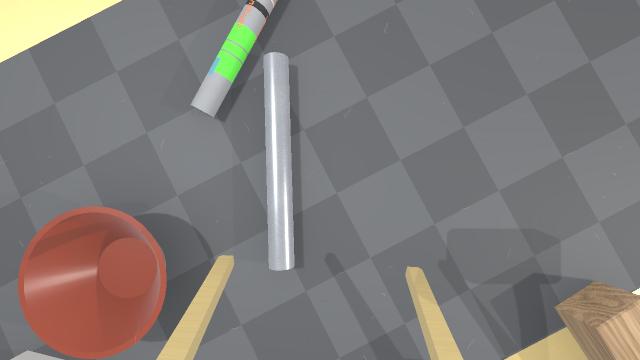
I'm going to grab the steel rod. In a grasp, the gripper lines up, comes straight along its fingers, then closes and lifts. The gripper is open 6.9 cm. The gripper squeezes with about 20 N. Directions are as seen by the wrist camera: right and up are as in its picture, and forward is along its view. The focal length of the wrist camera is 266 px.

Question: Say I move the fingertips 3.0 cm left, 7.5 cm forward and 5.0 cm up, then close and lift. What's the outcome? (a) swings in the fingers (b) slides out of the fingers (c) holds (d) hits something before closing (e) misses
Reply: c

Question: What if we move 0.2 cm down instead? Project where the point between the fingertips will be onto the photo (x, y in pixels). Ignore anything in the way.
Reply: (319, 268)

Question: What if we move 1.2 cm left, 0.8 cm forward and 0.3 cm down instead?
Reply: (292, 266)

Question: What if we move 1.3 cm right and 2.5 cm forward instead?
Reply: (346, 248)

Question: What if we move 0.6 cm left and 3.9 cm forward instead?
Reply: (308, 242)

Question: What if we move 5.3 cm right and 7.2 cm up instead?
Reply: (452, 84)

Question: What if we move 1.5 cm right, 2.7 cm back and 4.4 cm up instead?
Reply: (370, 144)
